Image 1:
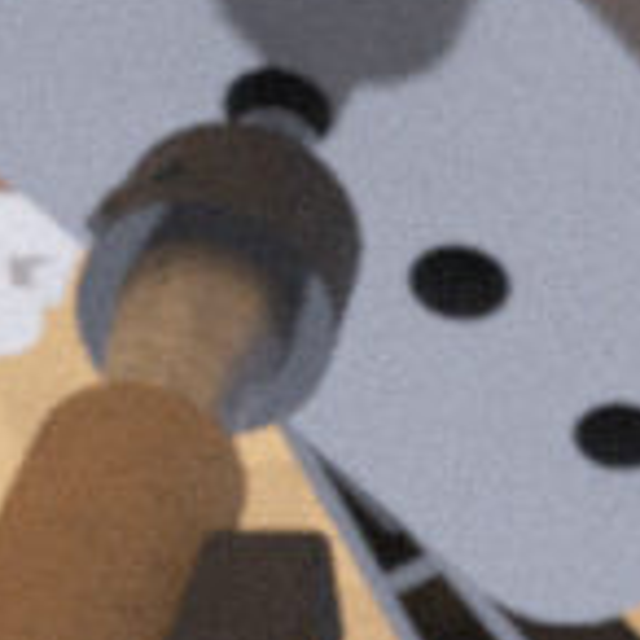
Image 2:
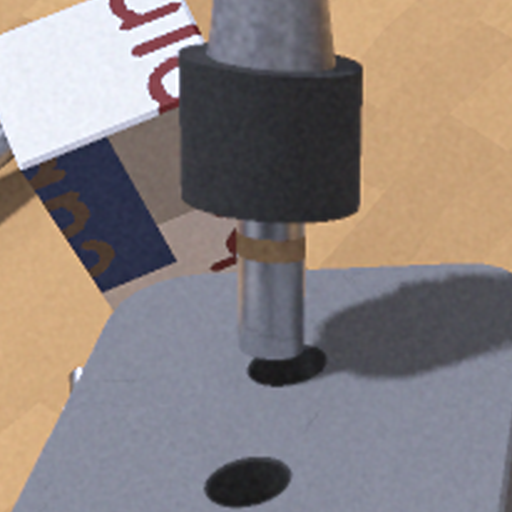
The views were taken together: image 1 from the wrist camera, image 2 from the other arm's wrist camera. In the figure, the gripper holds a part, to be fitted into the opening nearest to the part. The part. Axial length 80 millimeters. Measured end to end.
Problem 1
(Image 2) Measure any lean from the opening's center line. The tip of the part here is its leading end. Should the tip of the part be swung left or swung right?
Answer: It should be swung right.
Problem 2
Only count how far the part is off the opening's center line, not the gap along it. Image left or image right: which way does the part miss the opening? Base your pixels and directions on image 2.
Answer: Image left
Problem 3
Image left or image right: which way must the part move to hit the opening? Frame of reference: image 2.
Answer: Image right
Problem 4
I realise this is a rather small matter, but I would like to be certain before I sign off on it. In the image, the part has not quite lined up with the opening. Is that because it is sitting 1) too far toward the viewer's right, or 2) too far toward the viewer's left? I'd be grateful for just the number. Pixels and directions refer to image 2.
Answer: 2
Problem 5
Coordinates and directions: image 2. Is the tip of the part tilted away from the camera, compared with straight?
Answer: No
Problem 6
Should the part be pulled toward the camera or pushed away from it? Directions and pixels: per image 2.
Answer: pushed
